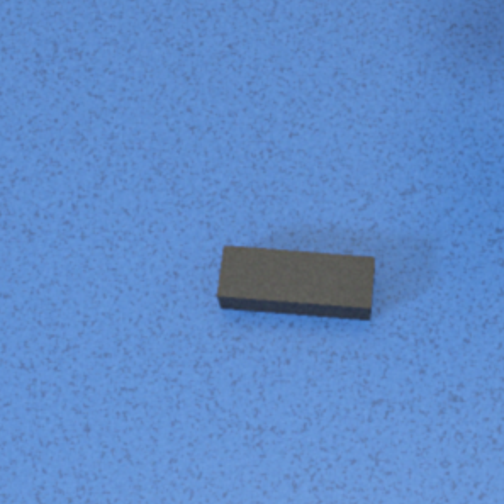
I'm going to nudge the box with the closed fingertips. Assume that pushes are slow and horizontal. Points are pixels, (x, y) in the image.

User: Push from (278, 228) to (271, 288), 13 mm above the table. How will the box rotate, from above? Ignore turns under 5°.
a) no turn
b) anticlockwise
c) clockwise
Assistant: b

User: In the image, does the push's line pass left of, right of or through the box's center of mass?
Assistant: Left of it

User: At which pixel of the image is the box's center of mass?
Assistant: (297, 283)
